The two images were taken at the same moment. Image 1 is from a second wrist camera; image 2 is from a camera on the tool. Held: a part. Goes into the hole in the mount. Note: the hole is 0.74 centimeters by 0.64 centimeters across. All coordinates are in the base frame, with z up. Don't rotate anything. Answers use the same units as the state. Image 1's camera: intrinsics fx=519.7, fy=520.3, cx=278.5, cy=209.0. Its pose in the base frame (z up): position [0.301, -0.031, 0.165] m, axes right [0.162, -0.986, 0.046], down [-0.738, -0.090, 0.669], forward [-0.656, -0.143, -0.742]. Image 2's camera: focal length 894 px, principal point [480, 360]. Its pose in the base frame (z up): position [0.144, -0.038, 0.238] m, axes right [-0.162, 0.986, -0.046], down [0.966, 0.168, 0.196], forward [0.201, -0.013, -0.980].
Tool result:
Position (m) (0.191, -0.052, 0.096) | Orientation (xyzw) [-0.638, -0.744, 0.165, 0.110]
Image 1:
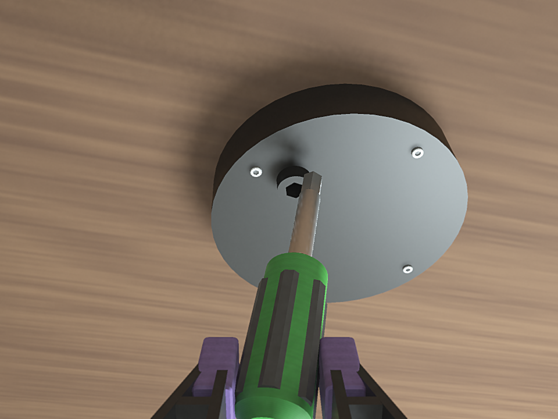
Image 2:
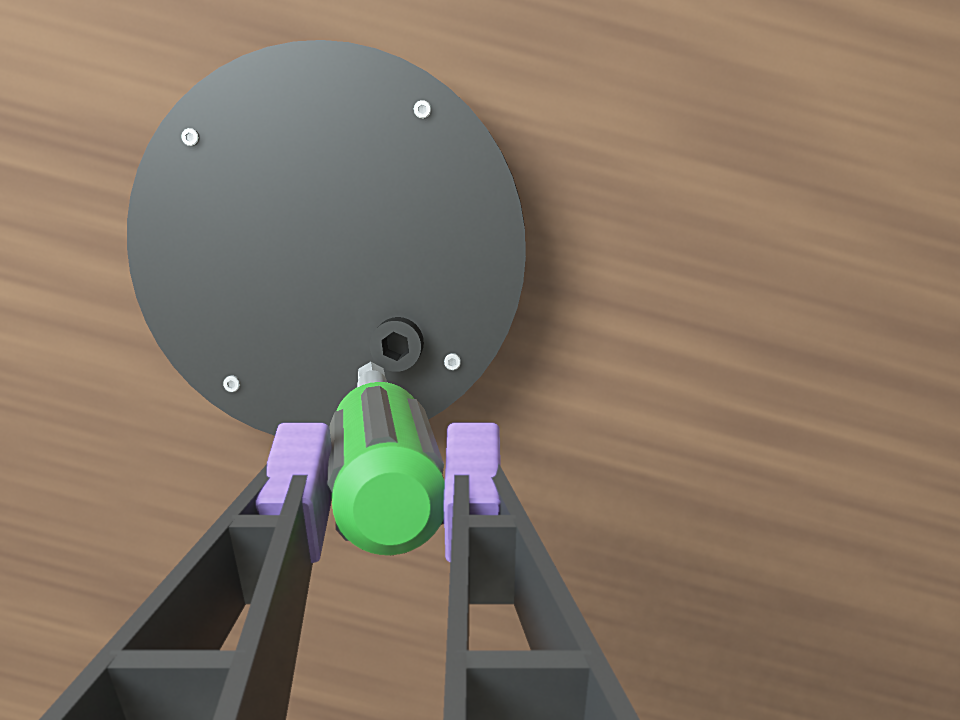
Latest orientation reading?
[-0.638, -0.744, 0.165, 0.110]

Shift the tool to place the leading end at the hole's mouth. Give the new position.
(0.183, -0.047, 0.094)
